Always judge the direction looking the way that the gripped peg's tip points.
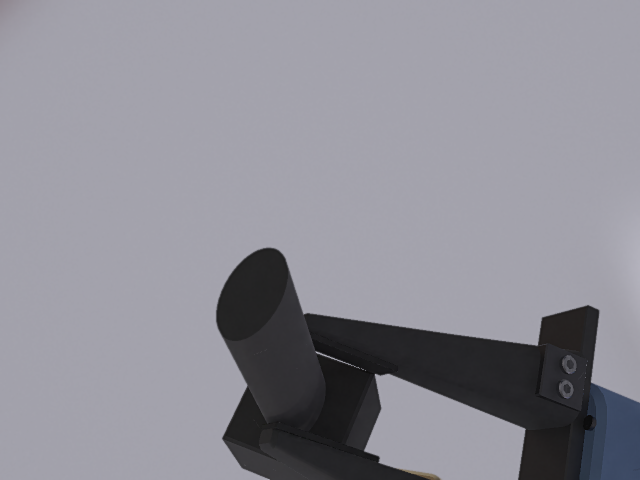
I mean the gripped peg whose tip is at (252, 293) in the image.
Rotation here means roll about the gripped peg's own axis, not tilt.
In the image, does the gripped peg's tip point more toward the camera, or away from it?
toward
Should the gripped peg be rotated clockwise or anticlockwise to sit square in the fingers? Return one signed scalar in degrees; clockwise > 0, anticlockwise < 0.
9
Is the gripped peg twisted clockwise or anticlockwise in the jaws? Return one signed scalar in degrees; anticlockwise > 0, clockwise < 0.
9
